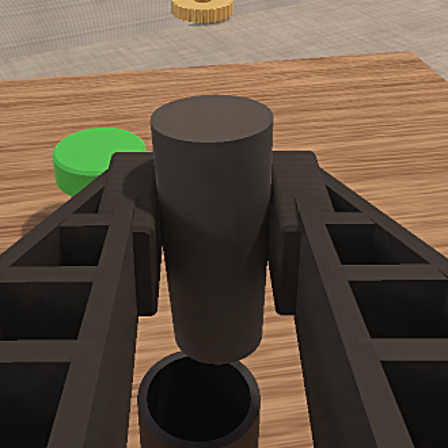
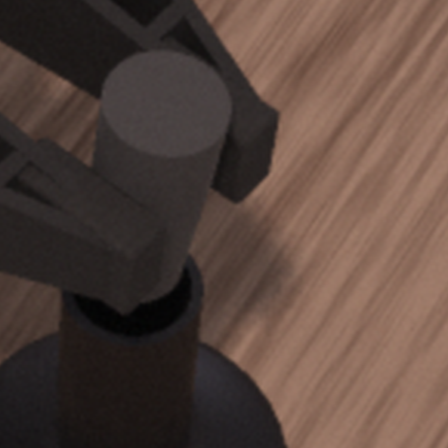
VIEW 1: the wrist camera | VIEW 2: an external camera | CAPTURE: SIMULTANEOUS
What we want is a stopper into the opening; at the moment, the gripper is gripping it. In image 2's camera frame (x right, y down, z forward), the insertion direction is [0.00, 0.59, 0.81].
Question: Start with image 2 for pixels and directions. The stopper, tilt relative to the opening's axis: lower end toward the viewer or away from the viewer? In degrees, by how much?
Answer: 2° away
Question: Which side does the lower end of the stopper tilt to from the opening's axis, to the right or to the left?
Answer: Left
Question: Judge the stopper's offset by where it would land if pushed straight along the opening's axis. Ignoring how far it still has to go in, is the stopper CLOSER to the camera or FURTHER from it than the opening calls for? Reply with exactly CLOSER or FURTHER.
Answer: CLOSER
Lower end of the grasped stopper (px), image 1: [218, 332]
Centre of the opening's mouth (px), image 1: [198, 395]
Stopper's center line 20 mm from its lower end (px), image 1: [214, 203]
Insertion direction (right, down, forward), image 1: [0.01, 0.88, 0.47]
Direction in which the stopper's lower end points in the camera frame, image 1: [0.04, 0.92, 0.39]
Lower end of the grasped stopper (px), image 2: [132, 260]
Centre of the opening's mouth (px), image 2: [132, 286]
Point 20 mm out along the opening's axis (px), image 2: [138, 188]
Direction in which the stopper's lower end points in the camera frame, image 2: [-0.08, 0.56, 0.83]
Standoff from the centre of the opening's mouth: 10.2 mm
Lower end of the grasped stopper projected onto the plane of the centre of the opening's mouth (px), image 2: [129, 308]
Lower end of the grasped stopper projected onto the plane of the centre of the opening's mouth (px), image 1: [217, 385]
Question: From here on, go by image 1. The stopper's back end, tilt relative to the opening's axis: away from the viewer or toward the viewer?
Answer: Away
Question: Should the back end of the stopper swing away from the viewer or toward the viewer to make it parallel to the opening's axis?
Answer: Toward
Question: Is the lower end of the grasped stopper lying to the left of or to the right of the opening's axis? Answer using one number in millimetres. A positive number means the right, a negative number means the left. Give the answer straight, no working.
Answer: +2.7
